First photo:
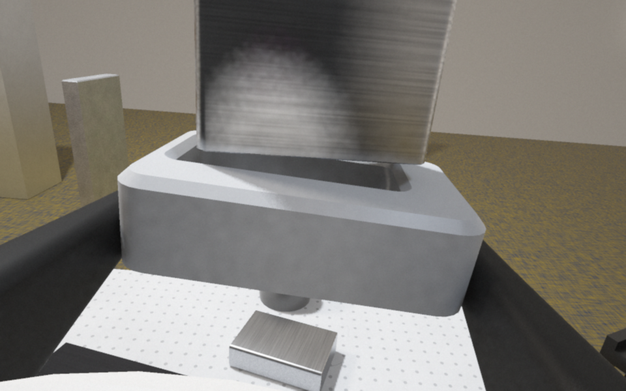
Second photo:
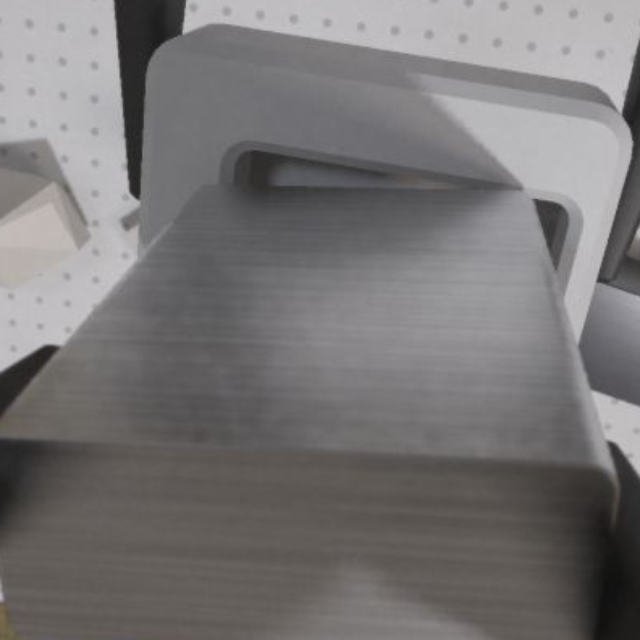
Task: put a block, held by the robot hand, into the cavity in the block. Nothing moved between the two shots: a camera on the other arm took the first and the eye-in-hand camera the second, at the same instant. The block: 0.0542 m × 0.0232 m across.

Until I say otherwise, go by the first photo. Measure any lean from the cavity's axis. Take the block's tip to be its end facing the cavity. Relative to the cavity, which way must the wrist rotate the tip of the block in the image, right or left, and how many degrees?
Left, 2 degrees

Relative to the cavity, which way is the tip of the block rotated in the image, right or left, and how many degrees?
Right, 2 degrees

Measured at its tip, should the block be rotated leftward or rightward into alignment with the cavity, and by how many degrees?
Leftward, 2°

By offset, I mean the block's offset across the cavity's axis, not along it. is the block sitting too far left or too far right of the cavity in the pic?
too far right
